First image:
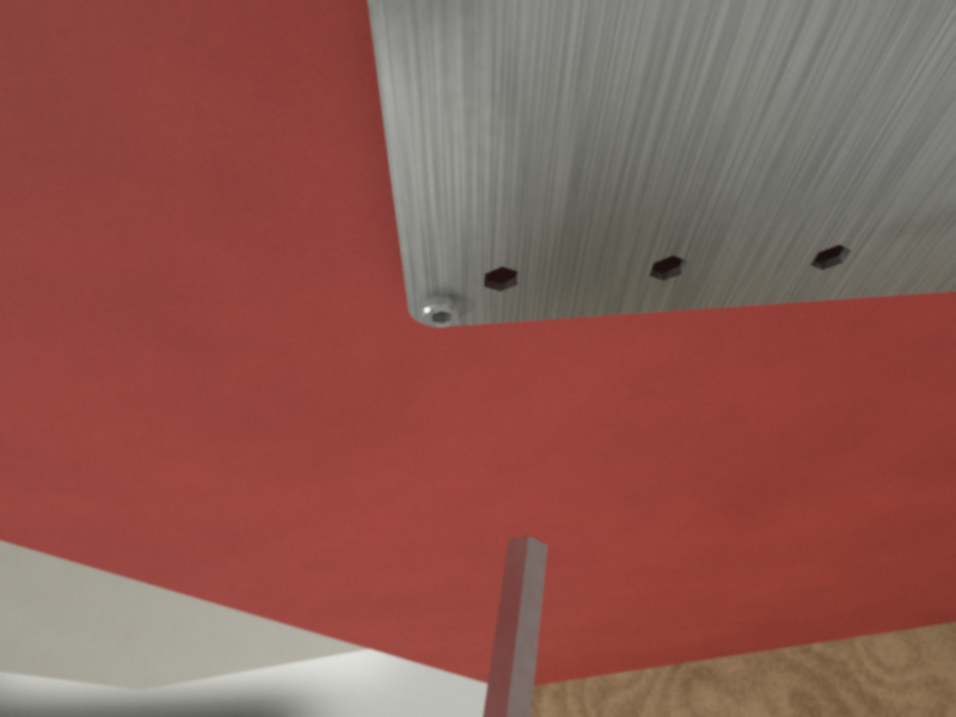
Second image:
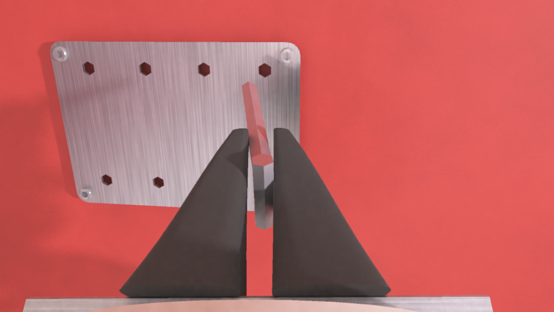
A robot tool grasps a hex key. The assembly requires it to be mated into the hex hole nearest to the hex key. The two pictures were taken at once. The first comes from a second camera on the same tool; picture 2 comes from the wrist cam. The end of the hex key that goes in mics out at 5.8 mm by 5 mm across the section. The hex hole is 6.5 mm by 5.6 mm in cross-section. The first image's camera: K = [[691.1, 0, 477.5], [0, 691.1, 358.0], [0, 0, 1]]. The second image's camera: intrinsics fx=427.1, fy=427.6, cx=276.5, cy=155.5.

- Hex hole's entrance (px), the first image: [501, 279]
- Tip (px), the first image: [527, 545]
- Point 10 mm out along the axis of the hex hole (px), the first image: [508, 329]
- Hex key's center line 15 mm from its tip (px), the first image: [513, 662]
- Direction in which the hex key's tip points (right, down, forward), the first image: [0.16, -0.70, 0.70]
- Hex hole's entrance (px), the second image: [264, 70]
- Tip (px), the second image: [248, 88]
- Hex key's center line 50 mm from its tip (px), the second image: [263, 170]
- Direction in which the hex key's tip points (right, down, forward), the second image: [-0.12, -0.54, 0.83]
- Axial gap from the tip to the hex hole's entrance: 43.6 mm
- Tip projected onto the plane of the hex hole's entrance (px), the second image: [267, 68]
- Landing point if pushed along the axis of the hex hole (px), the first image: [493, 283]
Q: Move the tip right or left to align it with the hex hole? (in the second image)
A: Left
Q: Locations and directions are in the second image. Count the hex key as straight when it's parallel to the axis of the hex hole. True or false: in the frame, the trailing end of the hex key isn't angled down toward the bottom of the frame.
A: False
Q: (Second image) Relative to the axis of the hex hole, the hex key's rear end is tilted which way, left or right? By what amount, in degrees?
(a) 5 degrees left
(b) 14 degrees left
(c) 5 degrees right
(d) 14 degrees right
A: d
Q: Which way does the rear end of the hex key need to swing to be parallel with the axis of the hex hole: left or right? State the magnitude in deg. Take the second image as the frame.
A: Left, 14 degrees
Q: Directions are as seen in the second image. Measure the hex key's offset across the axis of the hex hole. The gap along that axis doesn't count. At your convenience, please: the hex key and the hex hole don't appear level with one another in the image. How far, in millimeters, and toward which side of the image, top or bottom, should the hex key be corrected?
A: Toward the bottom, 1.0 mm
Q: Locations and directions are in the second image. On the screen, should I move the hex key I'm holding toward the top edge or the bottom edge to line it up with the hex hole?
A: bottom
